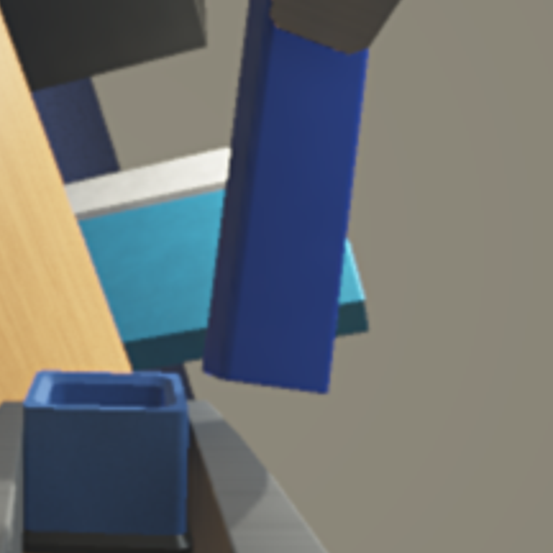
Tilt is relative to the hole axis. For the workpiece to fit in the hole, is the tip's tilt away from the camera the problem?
No
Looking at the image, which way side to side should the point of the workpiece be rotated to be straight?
Right
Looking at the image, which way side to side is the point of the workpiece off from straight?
Left
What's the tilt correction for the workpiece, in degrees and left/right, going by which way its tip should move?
6° right
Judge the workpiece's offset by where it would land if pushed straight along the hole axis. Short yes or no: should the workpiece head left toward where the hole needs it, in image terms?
Yes
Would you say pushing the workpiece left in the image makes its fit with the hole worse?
No
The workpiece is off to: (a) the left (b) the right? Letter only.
b
